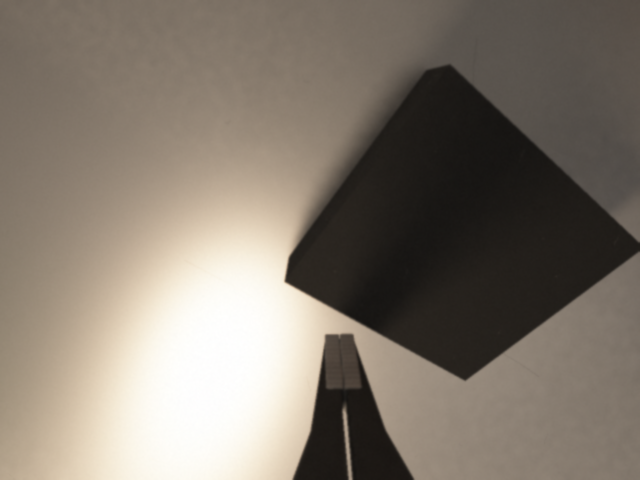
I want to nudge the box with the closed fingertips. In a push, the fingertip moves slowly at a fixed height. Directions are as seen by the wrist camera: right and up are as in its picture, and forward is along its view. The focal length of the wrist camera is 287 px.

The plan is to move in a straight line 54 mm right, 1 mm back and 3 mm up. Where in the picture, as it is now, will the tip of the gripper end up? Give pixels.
[439, 339]

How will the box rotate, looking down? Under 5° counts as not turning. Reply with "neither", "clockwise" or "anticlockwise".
anticlockwise

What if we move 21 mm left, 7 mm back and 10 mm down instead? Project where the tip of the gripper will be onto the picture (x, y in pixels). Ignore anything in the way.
[298, 368]
